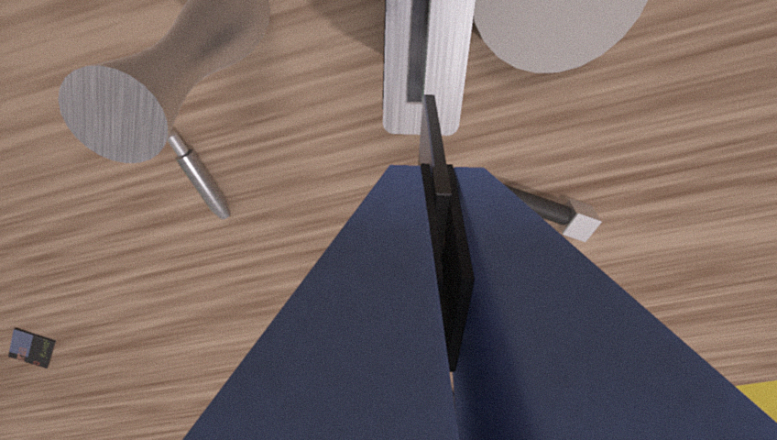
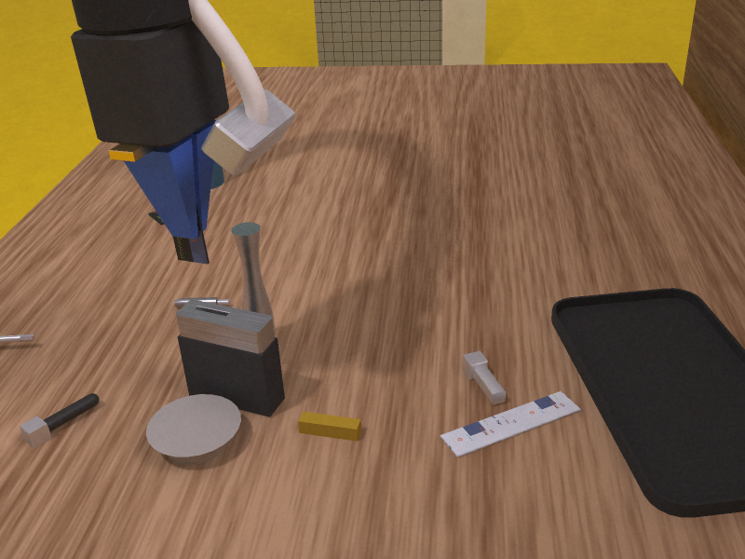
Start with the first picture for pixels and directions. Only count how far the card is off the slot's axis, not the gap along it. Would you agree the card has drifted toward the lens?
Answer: No
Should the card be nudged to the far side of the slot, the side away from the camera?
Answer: No
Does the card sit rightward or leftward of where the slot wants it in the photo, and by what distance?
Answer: Leftward, 1 mm
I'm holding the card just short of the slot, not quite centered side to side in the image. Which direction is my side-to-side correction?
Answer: Rightward.
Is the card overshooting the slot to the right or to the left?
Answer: left
